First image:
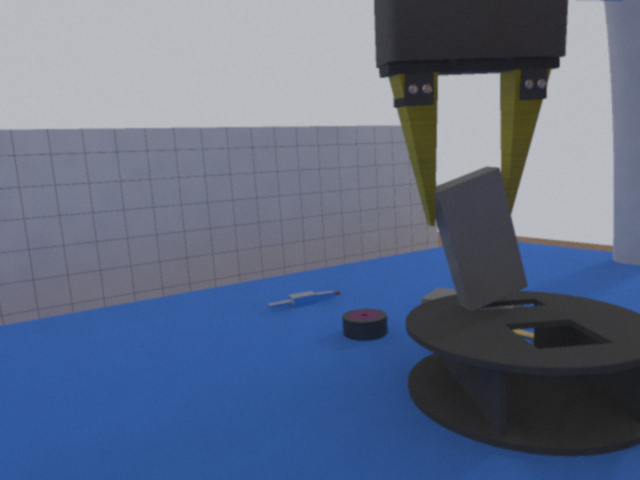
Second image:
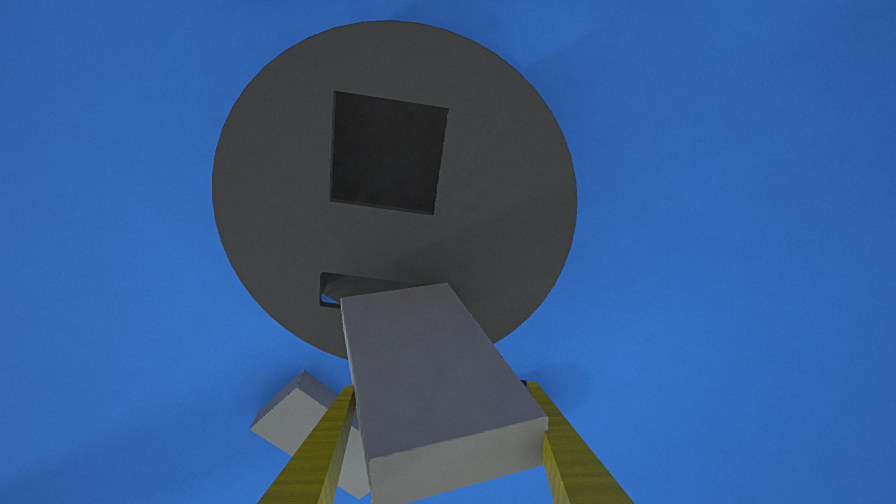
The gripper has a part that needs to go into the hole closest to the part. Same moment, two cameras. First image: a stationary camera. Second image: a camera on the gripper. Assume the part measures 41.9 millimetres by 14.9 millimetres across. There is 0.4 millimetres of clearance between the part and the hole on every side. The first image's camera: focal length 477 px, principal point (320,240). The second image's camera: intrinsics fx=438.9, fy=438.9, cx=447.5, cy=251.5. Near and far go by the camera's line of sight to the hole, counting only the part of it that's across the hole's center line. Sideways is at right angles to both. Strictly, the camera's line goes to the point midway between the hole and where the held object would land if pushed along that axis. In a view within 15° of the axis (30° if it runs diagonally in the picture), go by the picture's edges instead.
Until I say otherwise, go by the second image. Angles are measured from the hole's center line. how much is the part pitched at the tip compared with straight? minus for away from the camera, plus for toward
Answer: -8°

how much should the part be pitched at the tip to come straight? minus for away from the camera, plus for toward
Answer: +8°

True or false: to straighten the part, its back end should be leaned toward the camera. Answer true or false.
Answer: false

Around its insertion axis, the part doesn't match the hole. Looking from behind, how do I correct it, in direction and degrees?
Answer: Clockwise by 9°

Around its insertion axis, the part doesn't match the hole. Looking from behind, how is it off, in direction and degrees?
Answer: Counter-clockwise by 9°

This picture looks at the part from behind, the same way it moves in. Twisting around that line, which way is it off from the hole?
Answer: Counterclockwise.

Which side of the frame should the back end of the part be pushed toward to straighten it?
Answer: Left

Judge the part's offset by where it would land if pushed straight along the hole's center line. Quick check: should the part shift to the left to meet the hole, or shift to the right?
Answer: It should shift to the left.

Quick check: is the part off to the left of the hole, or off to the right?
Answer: It's off to the right.

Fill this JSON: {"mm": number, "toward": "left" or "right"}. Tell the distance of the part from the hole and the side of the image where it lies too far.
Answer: {"mm": 9.9, "toward": "right"}
